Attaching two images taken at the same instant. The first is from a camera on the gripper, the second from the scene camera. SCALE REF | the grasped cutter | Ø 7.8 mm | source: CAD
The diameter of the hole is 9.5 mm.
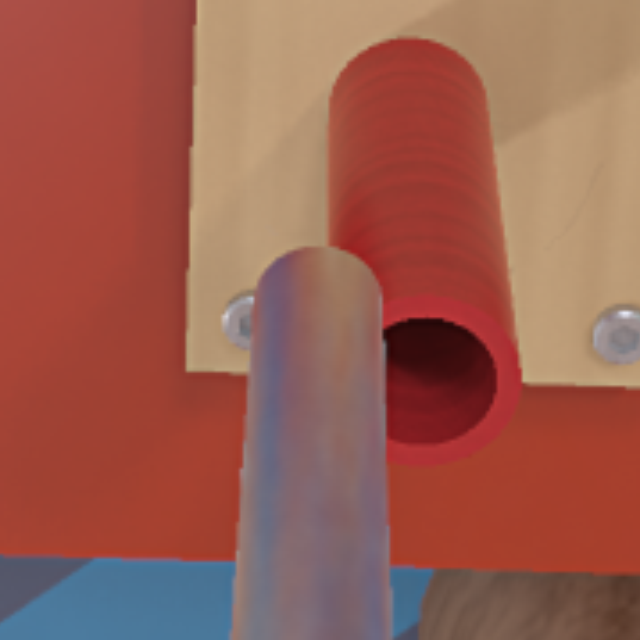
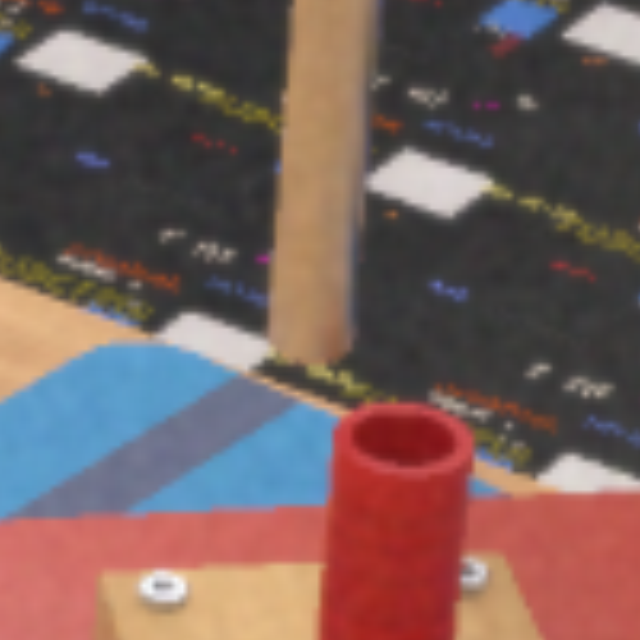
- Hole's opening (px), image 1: [423, 382]
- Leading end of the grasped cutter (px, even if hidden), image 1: [318, 296]
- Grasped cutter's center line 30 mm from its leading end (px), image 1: [312, 582]
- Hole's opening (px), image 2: [403, 438]
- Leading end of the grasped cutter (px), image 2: [309, 346]
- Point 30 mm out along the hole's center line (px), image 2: [430, 145]
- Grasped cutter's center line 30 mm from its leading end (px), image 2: [333, 54]
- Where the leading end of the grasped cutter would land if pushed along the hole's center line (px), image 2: [305, 393]
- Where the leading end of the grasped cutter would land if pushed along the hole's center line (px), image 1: [318, 259]

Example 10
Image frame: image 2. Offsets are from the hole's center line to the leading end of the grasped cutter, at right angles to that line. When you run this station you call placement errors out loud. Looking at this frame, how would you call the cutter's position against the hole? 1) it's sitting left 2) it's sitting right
1

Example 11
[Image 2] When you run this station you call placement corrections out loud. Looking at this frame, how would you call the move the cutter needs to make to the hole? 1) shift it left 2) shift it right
2

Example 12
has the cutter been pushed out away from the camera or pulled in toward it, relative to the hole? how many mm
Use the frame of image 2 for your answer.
pushed out away from the camera, 6.3 mm

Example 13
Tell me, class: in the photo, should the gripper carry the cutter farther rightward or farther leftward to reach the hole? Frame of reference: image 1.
It should carry it farther rightward.

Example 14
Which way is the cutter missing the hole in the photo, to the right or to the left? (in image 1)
It's missing it to the left.
